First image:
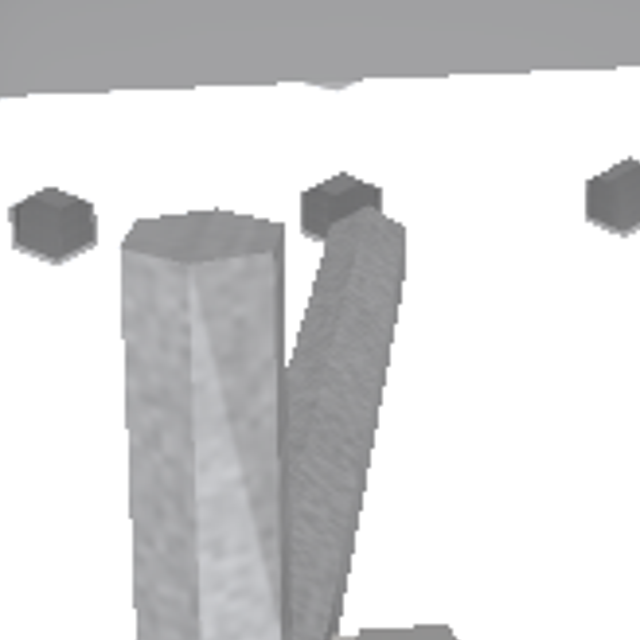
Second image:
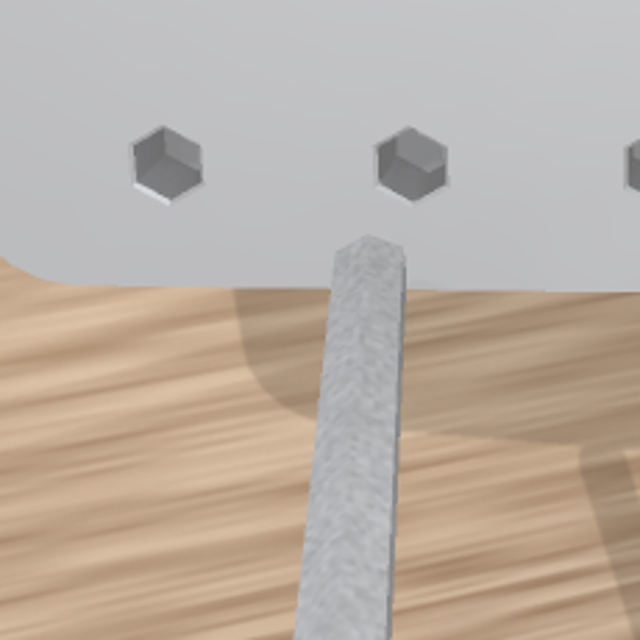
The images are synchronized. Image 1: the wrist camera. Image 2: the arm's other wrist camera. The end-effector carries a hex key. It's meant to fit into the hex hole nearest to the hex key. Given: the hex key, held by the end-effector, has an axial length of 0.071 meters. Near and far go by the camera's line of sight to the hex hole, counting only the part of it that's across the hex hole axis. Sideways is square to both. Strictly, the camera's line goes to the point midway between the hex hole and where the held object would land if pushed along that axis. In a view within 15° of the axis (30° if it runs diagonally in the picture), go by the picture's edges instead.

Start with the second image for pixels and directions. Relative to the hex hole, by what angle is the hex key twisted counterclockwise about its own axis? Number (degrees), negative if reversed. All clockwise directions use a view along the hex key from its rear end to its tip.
0
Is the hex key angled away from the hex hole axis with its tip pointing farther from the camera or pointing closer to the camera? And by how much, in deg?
closer, 9°
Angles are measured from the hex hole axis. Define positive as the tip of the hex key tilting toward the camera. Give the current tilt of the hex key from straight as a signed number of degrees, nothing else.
9
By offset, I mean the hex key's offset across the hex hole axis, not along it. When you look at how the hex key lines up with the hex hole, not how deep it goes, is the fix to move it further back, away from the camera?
No
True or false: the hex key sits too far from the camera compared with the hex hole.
True
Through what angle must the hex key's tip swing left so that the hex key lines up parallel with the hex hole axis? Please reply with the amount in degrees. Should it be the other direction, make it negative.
-16
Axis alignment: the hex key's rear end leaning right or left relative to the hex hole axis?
right
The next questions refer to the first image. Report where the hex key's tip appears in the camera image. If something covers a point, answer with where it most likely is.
[369, 245]
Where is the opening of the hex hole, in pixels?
[341, 212]
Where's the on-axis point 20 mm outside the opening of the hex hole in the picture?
[363, 384]
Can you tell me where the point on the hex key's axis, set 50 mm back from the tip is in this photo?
[281, 605]
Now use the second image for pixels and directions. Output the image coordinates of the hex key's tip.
[371, 261]
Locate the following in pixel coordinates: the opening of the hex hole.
[410, 167]
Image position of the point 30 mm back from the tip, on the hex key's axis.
[347, 589]
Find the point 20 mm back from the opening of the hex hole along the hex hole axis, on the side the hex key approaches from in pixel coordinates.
[352, 269]
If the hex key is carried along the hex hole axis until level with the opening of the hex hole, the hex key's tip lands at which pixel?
[398, 211]
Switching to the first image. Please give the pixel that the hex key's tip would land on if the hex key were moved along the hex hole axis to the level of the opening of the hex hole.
[358, 166]
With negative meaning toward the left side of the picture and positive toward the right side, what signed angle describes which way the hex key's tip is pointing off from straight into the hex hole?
+7°
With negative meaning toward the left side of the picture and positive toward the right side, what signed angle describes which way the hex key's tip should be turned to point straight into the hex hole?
-7°
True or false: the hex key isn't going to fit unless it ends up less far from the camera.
False
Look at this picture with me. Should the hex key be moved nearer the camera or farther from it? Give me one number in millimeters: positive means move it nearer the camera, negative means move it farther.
-3.8 mm
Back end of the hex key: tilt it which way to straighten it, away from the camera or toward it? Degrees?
Away from the camera, 17°
